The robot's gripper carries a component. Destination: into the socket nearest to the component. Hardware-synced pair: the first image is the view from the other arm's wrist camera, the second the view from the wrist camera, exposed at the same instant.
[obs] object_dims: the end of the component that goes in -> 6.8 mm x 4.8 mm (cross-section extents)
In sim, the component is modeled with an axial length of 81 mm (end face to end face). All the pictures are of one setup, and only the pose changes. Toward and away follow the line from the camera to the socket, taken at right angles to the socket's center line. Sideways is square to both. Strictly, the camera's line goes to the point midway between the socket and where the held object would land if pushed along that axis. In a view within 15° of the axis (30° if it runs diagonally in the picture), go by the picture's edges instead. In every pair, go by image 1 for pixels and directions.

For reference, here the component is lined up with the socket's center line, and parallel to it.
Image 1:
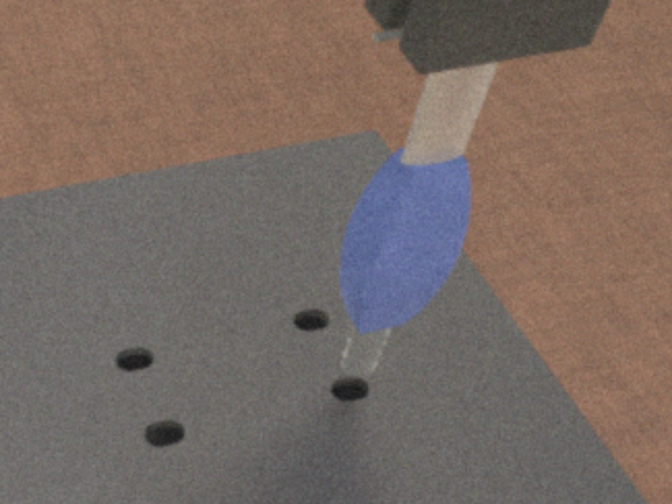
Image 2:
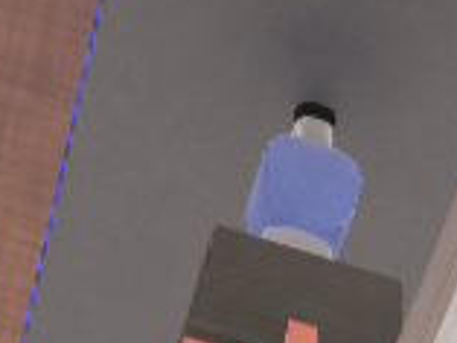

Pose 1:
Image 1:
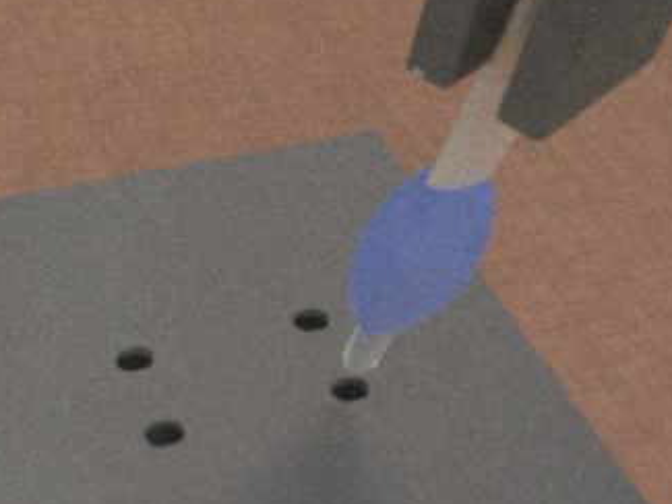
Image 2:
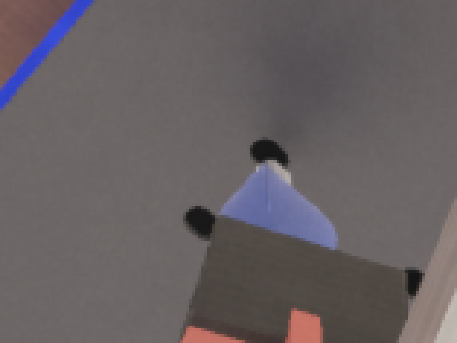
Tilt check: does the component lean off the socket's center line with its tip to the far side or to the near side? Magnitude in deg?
Far side, 6.7°
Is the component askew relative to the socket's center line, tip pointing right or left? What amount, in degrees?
Left, 5.7°
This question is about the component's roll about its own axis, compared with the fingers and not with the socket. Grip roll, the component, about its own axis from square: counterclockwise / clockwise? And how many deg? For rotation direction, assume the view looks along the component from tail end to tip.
Clockwise, 25.6°

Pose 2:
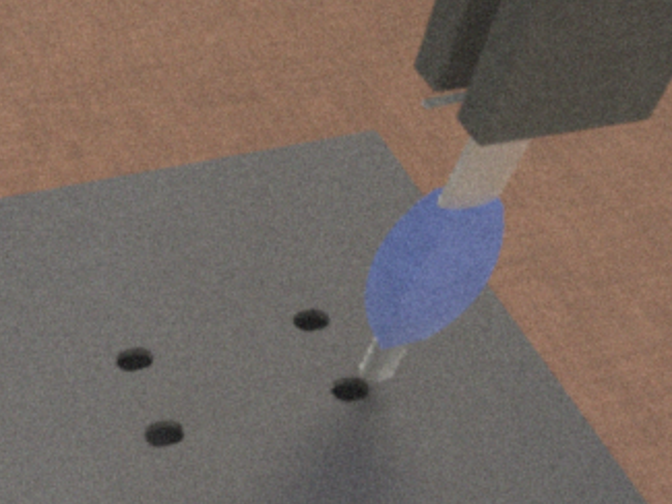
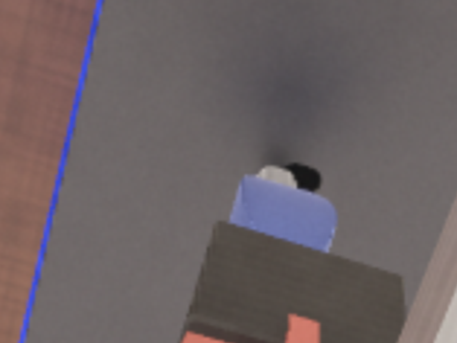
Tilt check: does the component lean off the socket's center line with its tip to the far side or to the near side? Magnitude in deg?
Far side, 6.8°
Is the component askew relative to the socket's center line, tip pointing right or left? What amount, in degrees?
Left, 4.3°
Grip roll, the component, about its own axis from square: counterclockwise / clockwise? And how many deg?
Clockwise, 0.1°
